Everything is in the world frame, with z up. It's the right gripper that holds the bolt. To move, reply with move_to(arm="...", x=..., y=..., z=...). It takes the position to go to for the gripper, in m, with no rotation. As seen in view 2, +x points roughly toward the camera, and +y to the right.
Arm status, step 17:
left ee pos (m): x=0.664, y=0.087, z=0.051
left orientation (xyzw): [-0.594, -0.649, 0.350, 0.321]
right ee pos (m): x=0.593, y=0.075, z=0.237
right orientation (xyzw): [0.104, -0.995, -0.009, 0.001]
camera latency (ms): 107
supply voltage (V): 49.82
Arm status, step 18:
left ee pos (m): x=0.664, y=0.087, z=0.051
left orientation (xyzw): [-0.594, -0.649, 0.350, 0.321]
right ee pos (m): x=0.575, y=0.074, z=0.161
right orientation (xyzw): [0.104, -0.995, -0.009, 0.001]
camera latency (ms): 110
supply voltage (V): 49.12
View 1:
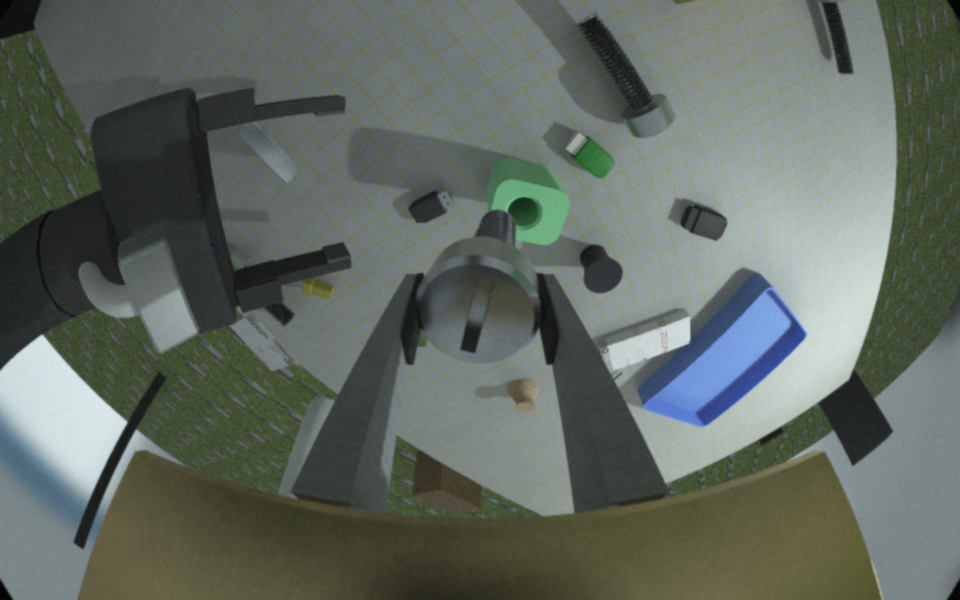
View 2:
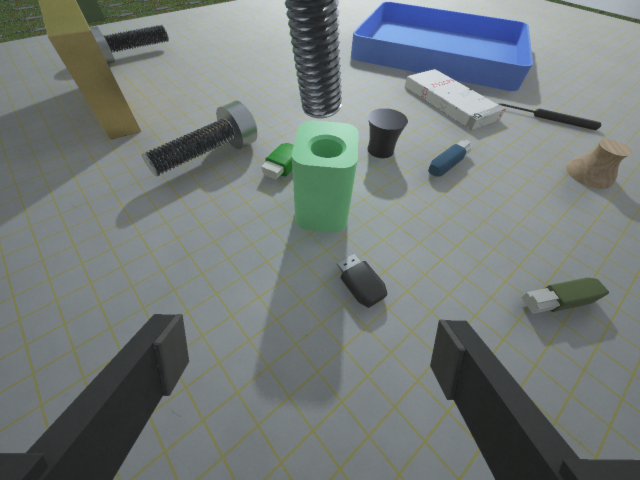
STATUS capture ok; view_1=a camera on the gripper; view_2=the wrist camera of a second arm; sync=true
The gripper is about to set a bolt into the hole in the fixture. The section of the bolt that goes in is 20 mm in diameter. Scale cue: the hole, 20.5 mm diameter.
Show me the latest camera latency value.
110 ms
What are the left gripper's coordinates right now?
x=0.664, y=0.087, z=0.051
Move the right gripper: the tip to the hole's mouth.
move_to(arm="right", x=0.556, y=0.077, z=0.126)
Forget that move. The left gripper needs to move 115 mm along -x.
move_to(arm="left", x=0.549, y=0.087, z=0.051)
